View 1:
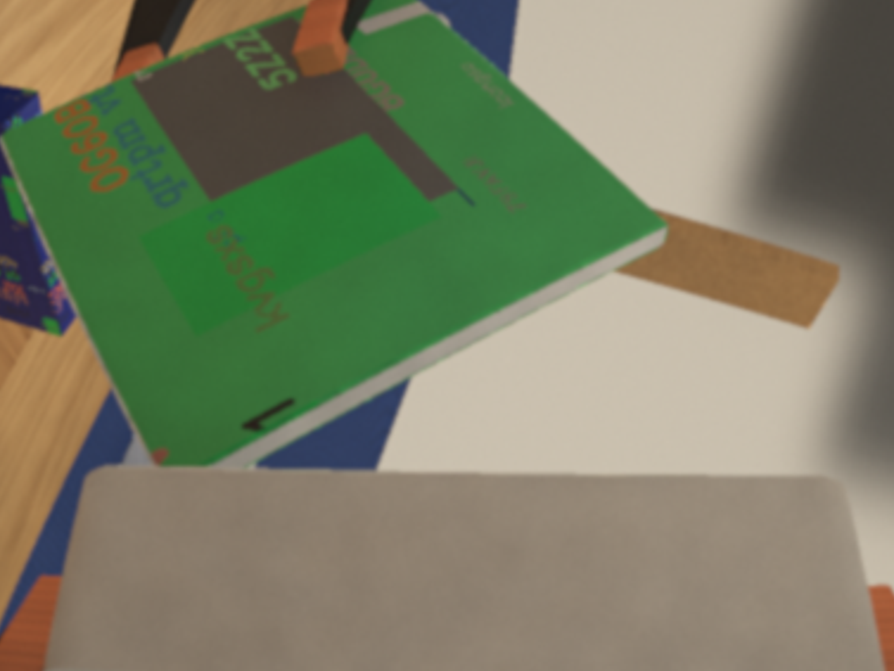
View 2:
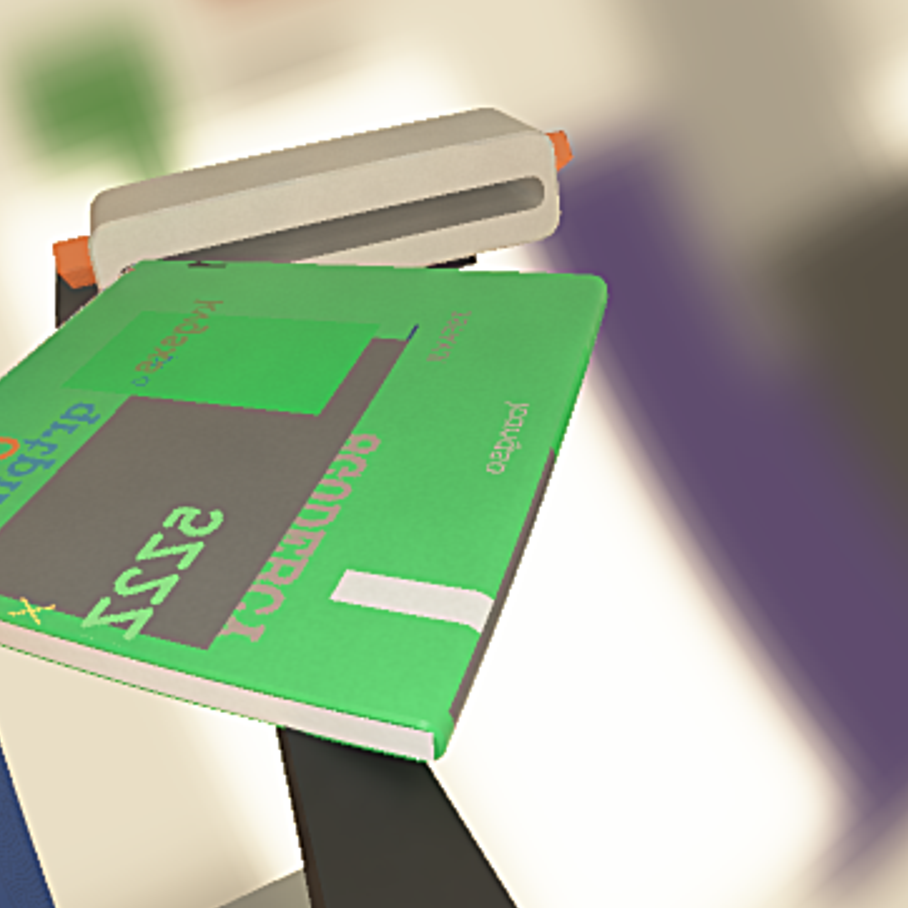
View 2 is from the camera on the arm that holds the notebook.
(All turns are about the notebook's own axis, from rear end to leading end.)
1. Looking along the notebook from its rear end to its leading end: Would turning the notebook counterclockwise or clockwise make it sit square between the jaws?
clockwise

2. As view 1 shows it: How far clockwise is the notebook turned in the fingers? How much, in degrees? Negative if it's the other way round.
18

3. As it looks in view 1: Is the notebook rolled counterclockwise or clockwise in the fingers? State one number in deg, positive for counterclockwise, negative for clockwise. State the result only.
-18
